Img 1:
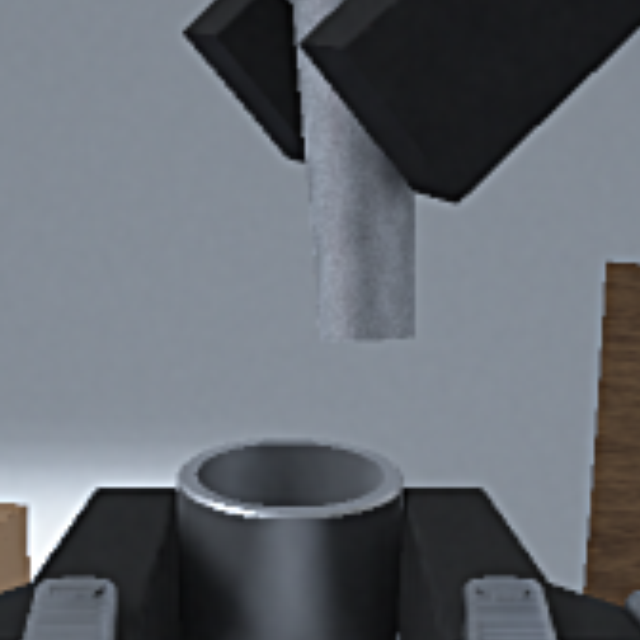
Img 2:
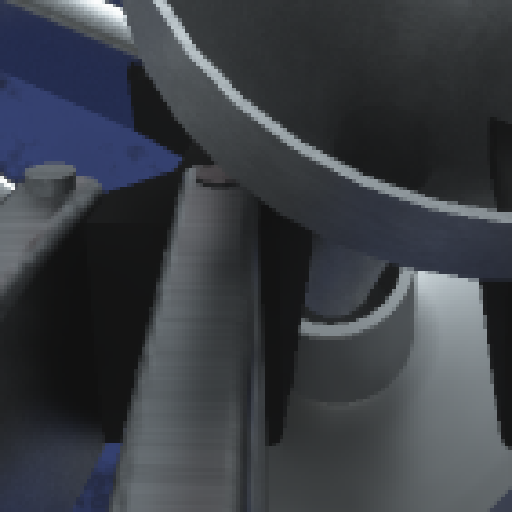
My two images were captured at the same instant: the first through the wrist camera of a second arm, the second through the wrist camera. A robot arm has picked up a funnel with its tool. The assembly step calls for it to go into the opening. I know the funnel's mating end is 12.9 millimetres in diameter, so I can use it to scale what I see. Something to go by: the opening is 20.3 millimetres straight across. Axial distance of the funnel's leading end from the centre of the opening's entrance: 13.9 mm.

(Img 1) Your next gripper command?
Tilt the funnel's back end 4 deg right and 11 deg to the near side, pivoting on its leading end. Move the funnel 0.008 m left and 0.005 m to the near side. Then push it straight in.
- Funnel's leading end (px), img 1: (367, 337)
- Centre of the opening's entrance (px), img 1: (290, 473)
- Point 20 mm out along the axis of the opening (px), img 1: (293, 291)
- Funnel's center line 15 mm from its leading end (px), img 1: (362, 198)
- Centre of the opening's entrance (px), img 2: (331, 259)
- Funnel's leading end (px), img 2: (331, 279)
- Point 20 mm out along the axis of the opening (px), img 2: (326, 192)
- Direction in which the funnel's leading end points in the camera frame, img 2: [-0.20, 0.43, 0.88]
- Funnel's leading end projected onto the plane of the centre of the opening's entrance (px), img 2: (335, 321)
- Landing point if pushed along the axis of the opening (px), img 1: (364, 458)
